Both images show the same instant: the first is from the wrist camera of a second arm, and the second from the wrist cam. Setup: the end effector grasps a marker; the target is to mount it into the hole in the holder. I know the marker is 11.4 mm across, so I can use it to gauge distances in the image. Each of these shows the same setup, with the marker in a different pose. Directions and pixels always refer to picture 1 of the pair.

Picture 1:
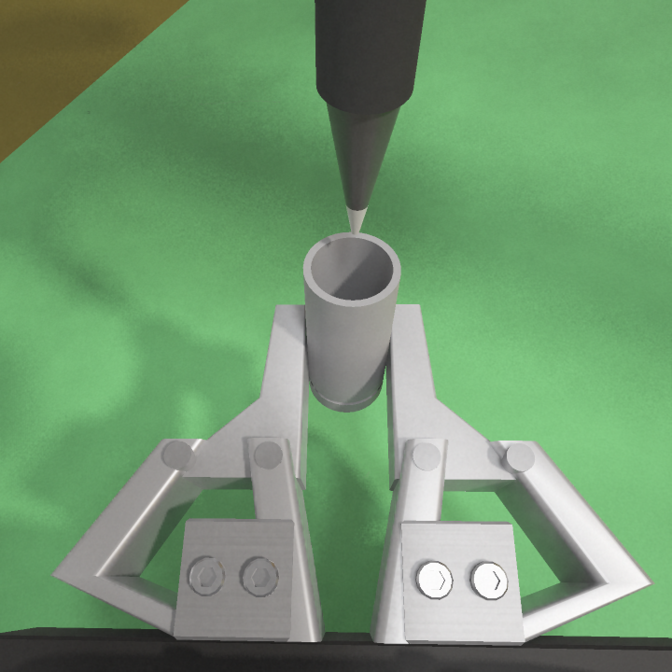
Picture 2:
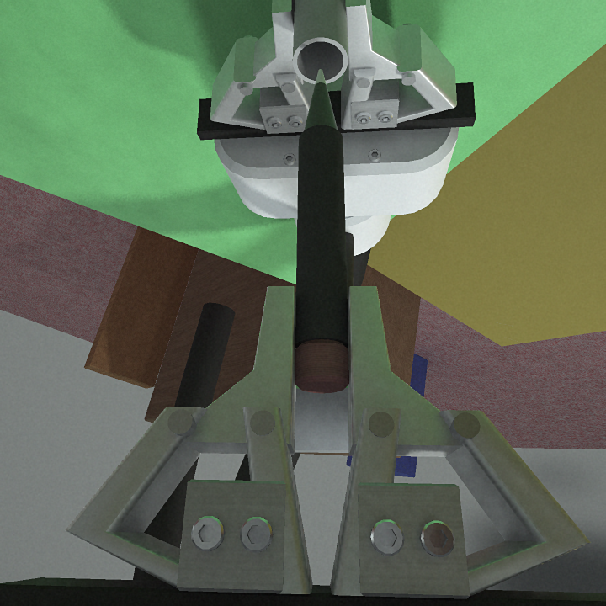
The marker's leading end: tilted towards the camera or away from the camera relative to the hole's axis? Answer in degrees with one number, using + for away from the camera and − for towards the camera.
1
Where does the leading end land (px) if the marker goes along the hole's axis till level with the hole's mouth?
(353, 257)

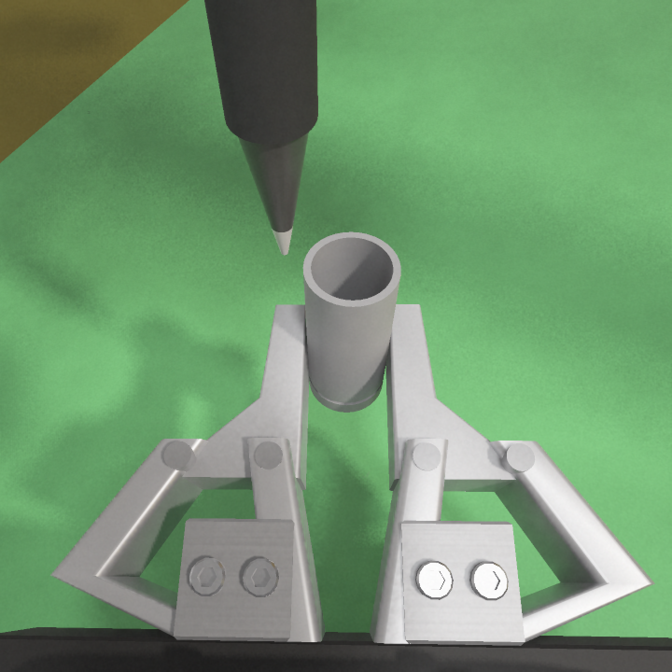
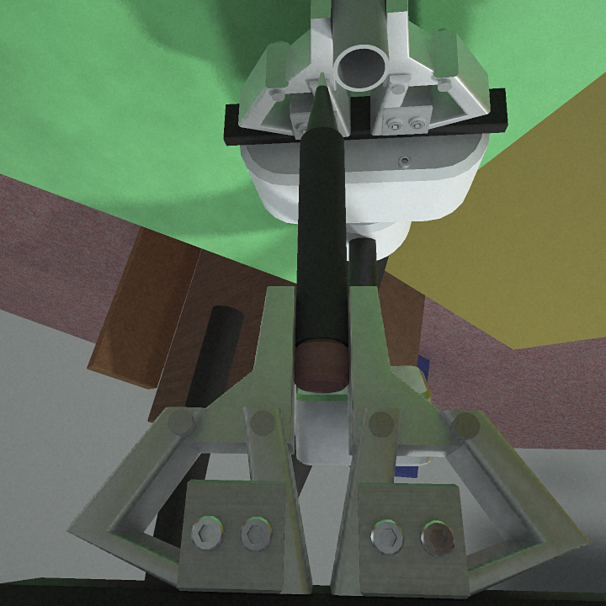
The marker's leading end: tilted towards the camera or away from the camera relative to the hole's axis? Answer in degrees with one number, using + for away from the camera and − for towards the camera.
0
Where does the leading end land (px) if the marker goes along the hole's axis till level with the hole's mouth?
(285, 260)

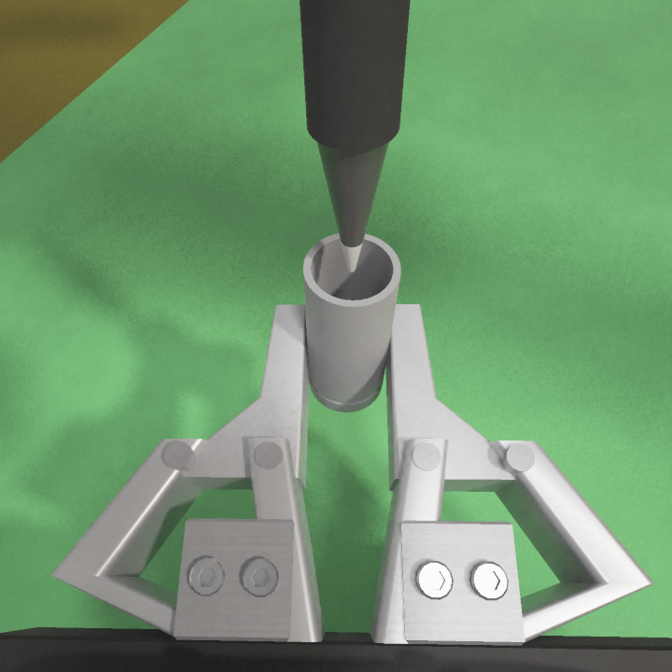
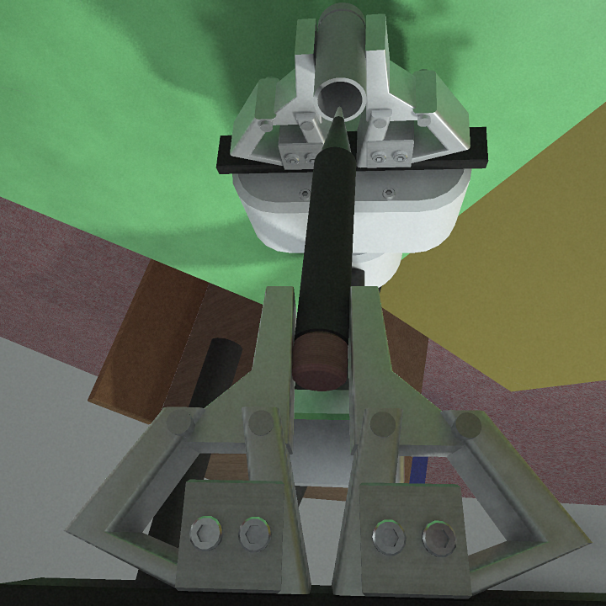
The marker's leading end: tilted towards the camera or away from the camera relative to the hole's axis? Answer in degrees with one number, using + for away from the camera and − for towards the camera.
-5
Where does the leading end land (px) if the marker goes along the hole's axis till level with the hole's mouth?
(351, 274)

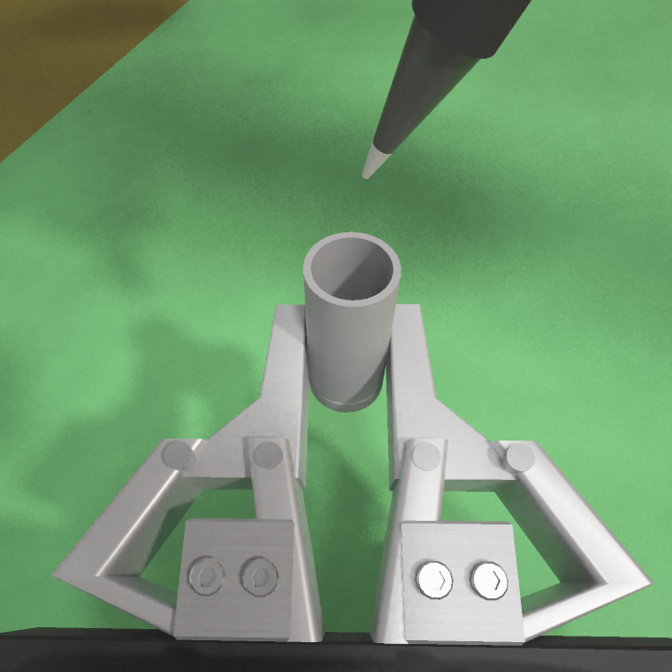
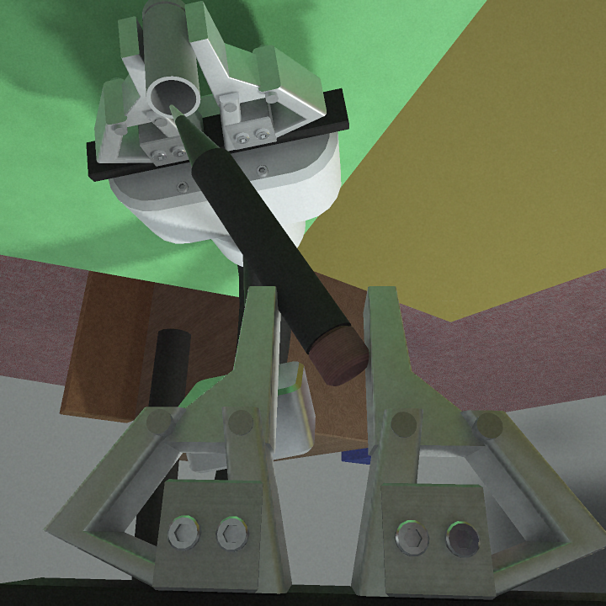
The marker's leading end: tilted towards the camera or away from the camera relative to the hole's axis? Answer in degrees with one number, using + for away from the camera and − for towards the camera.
1
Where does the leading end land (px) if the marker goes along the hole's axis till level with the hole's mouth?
(361, 232)

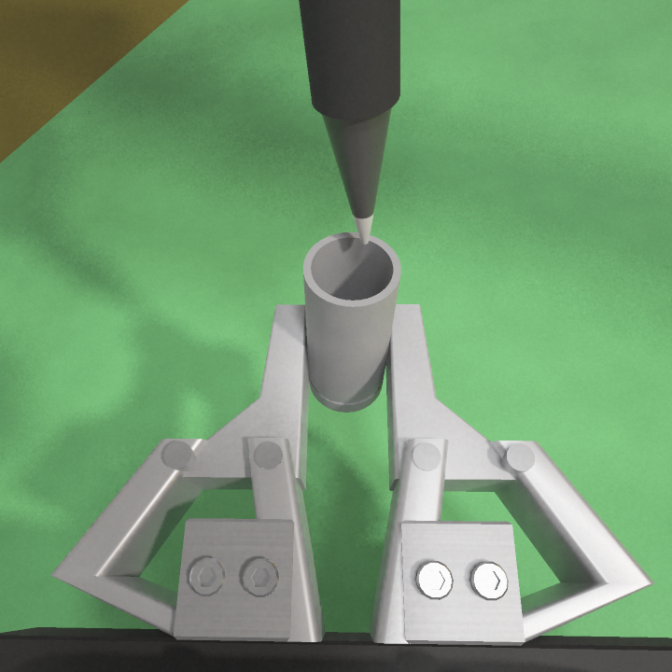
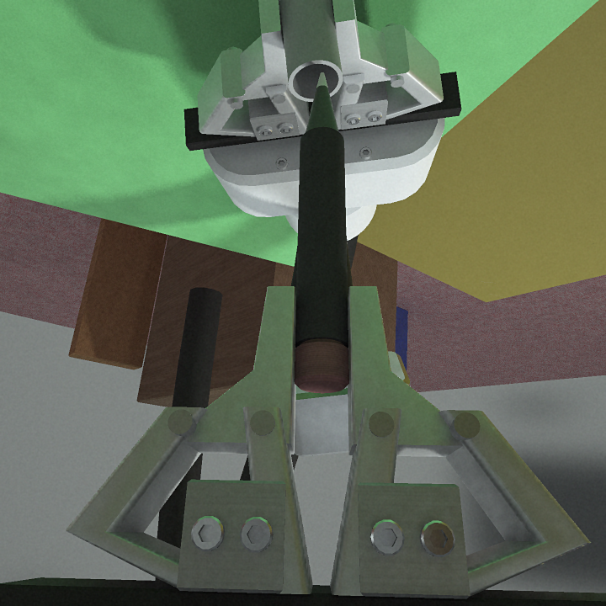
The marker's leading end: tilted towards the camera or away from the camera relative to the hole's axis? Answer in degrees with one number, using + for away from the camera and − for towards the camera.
-5
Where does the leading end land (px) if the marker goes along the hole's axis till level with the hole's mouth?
(364, 248)
